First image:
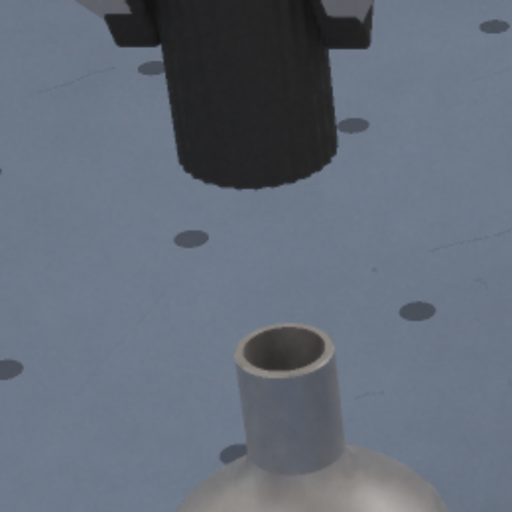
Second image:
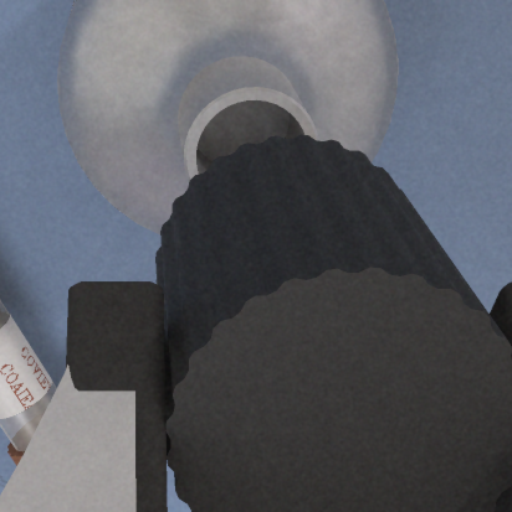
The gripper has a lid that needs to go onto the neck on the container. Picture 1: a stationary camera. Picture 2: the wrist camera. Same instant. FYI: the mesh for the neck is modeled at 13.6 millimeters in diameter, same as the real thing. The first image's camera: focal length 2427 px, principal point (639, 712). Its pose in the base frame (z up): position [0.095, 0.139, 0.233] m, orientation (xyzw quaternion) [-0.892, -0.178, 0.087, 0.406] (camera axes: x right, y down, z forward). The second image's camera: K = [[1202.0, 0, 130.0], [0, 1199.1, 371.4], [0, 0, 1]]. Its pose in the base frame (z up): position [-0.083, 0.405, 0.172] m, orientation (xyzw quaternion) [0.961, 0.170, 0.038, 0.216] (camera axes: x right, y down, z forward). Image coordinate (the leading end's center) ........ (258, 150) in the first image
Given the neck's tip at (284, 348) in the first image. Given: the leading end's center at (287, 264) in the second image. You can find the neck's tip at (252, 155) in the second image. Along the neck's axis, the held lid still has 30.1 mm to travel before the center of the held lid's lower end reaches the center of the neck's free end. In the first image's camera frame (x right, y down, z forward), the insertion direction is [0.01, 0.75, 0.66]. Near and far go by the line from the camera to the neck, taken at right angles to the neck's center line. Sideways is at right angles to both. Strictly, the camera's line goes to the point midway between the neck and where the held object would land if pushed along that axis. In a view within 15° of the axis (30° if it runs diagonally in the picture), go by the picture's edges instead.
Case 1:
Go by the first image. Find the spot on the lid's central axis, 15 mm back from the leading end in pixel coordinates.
(244, 40)
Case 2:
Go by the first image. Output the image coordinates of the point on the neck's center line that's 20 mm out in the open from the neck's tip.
(267, 218)
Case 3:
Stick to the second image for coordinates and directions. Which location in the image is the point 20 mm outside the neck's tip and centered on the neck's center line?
(273, 218)
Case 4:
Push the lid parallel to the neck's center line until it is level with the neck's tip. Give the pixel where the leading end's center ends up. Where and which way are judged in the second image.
(251, 160)
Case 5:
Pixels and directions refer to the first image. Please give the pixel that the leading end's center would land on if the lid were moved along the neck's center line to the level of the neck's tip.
(283, 350)
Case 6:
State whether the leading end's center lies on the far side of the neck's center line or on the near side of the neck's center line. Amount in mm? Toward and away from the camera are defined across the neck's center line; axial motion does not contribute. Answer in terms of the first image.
0 mm
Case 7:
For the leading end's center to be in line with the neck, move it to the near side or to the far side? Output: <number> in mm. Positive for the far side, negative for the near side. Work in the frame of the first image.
0
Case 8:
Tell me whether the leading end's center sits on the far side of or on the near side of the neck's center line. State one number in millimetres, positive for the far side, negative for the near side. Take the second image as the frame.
0
